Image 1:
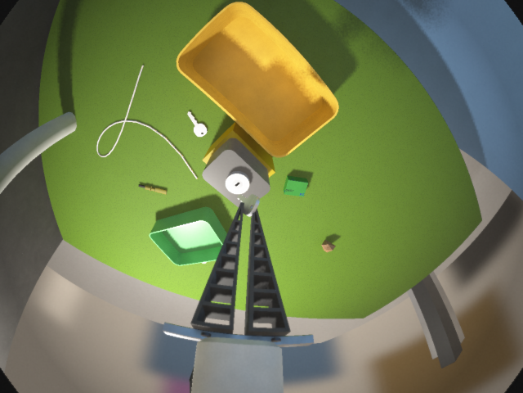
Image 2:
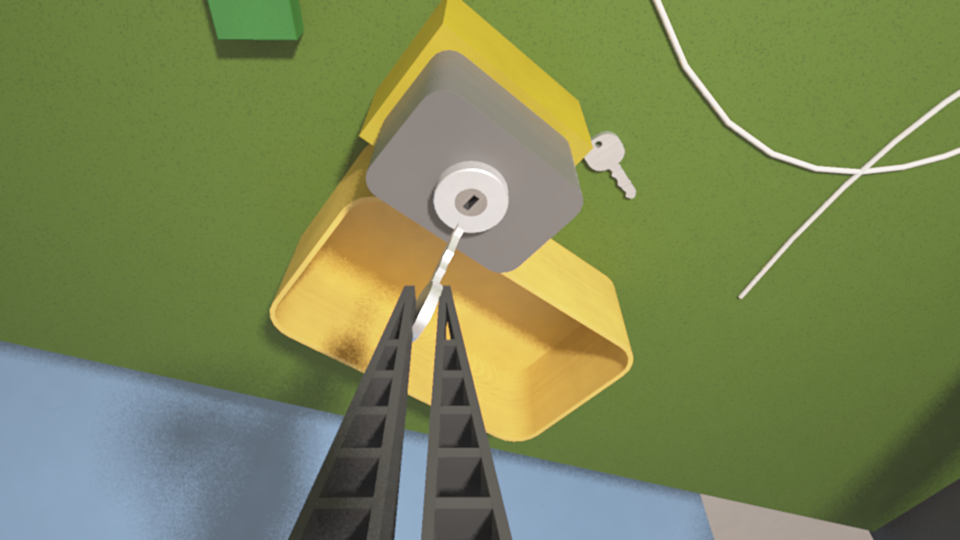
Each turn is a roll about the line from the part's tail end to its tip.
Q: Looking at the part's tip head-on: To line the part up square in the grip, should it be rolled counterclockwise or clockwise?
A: Clockwise
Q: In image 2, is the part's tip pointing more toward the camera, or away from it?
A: Away
